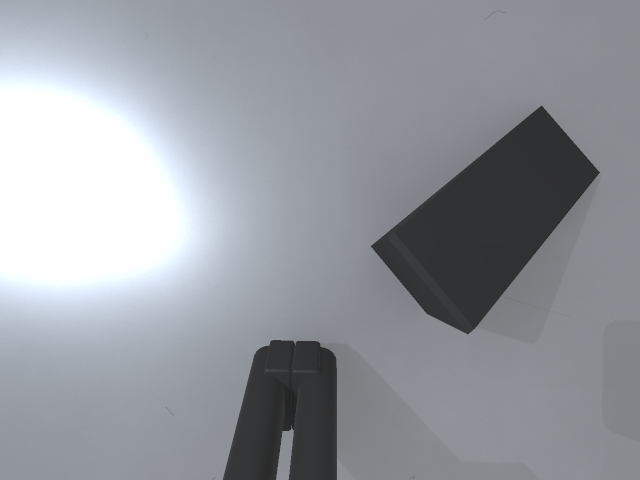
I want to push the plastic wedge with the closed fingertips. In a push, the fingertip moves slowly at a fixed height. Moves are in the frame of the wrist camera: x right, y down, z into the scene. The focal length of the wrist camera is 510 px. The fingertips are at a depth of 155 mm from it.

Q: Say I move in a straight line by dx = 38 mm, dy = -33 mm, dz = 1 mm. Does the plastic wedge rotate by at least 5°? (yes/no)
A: no
